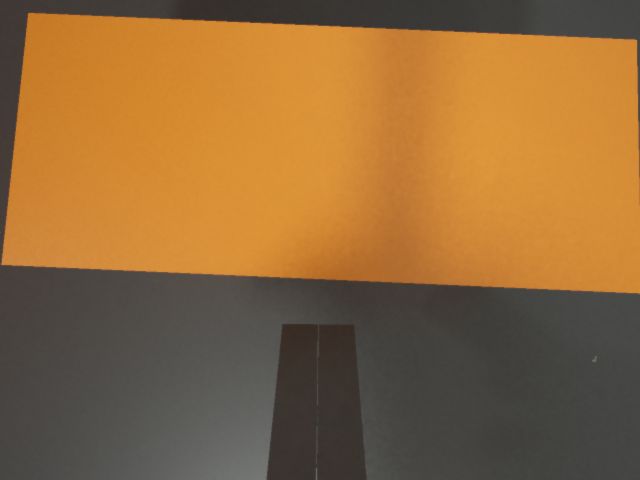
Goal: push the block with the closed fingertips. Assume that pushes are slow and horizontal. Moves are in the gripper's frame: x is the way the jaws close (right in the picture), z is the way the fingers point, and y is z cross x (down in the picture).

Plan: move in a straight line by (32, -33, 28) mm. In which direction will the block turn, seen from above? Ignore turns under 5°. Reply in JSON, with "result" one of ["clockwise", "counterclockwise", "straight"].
{"result": "counterclockwise"}

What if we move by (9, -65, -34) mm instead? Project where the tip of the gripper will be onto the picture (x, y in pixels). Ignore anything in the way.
(380, 206)

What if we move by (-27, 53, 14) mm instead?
(248, 401)

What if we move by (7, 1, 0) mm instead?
(341, 339)

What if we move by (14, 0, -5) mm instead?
(369, 350)

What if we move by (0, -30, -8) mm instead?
(318, 274)

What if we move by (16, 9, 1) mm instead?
(369, 354)

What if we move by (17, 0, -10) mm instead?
(380, 365)
